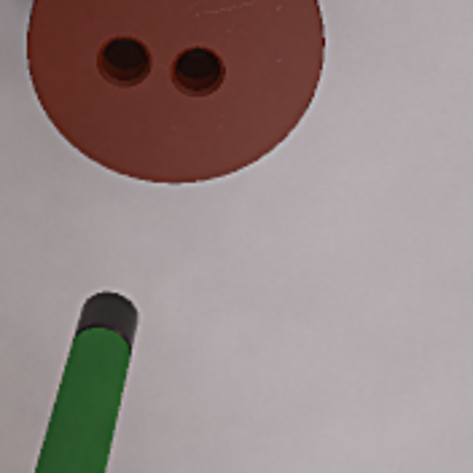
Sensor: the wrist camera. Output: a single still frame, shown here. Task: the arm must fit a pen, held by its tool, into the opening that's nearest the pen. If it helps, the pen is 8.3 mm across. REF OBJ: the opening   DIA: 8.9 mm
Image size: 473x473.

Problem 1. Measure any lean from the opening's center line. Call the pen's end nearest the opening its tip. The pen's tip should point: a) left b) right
a
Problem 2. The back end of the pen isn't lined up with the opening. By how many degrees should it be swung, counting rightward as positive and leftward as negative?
+6°
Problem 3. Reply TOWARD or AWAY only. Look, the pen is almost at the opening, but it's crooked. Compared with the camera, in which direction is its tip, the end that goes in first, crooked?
AWAY
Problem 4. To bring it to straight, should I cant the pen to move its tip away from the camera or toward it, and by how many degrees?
Tip toward the camera, 3°
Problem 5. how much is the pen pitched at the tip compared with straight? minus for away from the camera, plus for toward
-3°
